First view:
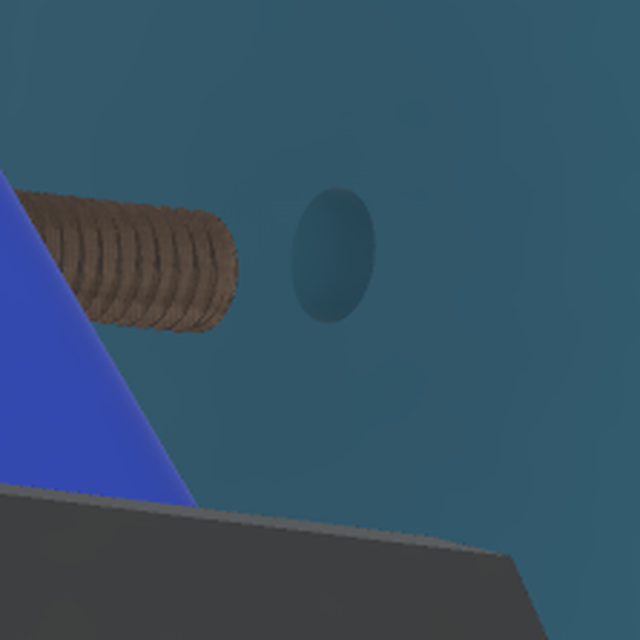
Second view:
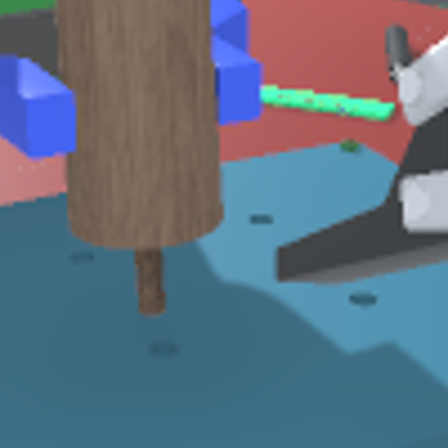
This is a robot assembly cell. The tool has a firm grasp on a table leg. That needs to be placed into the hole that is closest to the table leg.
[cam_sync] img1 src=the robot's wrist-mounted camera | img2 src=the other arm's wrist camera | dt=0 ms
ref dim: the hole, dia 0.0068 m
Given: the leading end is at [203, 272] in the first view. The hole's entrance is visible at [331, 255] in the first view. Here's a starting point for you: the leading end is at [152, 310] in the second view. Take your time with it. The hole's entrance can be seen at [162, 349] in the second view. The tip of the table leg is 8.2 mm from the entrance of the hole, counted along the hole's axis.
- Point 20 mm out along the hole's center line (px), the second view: [160, 265]
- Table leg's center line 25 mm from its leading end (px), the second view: [145, 200]
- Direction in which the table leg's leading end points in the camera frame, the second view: [0.02, 0.87, 0.49]
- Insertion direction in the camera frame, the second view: [-0.02, 0.86, 0.51]
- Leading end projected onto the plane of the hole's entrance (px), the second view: [153, 343]
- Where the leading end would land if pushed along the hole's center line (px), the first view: [360, 294]
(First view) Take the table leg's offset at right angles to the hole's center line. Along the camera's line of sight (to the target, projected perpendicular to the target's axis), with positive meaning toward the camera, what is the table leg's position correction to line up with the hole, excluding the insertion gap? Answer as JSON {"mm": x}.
{"mm": -3}
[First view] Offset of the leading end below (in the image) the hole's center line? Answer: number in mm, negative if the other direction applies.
2
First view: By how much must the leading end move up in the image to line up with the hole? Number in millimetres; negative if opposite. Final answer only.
2
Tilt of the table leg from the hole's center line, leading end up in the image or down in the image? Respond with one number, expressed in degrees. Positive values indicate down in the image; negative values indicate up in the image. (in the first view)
-1
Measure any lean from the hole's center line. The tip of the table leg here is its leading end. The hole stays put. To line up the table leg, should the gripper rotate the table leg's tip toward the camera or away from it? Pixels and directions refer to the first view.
Rotate the tip 2° toward the camera.
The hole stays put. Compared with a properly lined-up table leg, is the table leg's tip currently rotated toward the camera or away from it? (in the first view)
The tip is rotated 2° away from the camera.
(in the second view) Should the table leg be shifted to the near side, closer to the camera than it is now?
Yes
